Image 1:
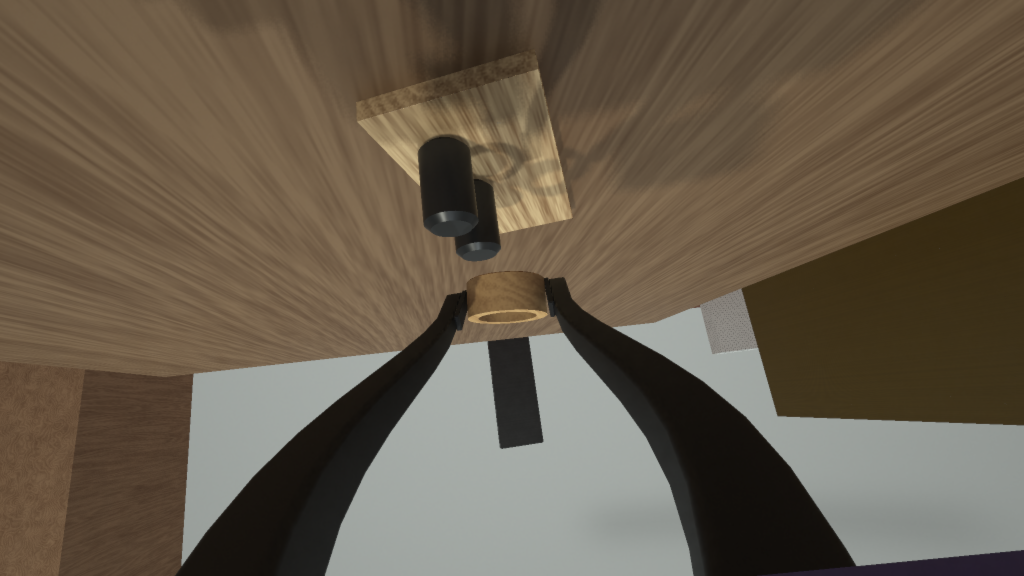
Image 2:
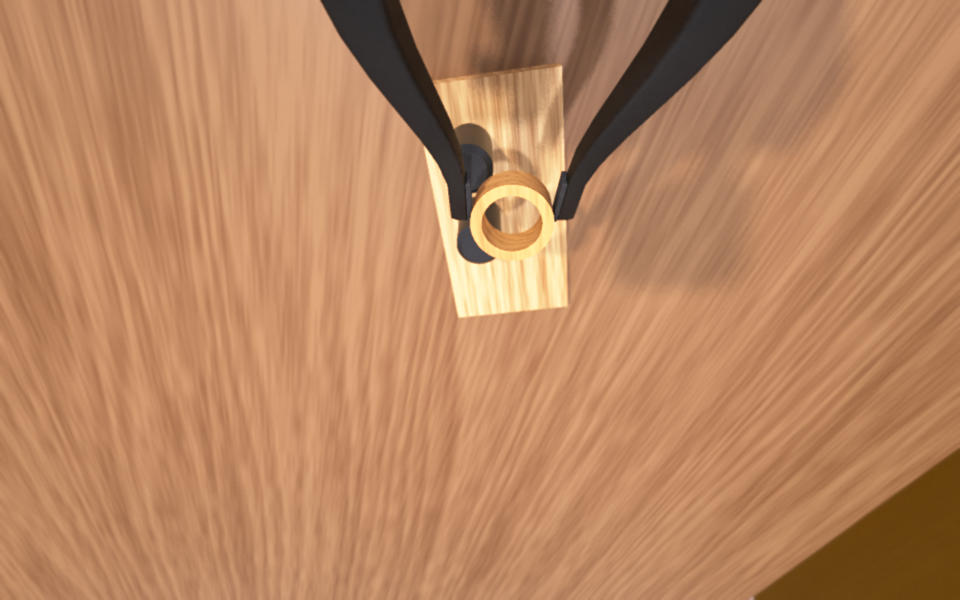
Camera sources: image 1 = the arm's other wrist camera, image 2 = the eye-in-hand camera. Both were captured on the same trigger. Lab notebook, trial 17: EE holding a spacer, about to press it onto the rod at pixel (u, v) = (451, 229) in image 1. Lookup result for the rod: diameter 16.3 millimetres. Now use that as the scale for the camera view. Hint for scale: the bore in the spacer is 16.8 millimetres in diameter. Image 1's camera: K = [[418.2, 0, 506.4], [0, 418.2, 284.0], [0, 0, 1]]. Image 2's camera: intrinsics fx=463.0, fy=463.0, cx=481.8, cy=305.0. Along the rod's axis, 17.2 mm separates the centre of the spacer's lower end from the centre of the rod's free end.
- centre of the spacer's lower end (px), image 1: (505, 281)
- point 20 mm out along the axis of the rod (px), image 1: (458, 294)
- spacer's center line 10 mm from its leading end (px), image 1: (507, 315)
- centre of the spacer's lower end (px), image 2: (512, 208)
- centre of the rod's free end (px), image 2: (467, 171)
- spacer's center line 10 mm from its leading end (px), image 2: (511, 223)
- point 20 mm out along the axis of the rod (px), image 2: (466, 197)
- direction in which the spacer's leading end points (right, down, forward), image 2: [0.07, -0.60, 0.80]
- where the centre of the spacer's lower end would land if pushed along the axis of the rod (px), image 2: (509, 185)
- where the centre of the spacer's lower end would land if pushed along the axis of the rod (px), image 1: (498, 227)

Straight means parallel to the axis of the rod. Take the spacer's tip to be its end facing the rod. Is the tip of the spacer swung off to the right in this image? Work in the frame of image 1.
Yes.

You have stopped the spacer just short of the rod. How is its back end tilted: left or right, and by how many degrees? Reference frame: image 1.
Left, 4°

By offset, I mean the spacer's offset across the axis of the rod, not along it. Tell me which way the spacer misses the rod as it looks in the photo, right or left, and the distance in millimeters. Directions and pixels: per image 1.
Right, 13.8 millimeters

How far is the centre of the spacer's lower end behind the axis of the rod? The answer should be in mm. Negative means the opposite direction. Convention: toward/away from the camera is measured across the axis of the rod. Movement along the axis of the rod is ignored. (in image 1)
+2.5

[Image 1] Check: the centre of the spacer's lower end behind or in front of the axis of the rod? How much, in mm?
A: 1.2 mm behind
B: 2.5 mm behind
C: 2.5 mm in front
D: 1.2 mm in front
B

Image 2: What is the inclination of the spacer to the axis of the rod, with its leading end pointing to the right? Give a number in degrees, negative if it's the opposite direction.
+4

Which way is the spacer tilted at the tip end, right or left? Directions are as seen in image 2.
Right
